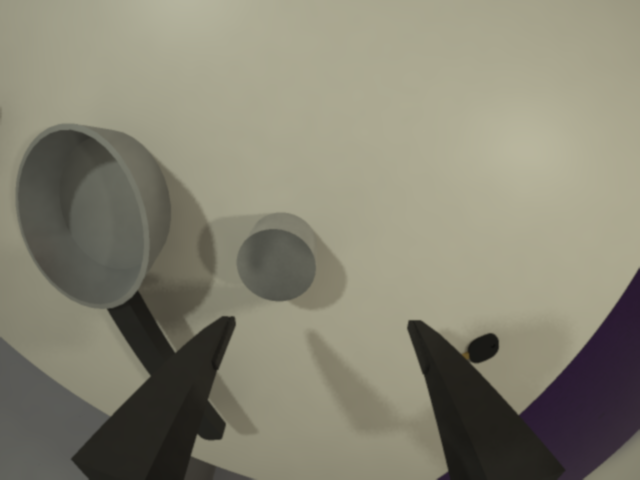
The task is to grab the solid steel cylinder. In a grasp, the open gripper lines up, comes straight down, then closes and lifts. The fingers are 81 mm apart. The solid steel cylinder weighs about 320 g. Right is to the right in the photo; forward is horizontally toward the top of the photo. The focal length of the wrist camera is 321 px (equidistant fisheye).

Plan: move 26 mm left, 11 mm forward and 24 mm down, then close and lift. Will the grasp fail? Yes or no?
Yes
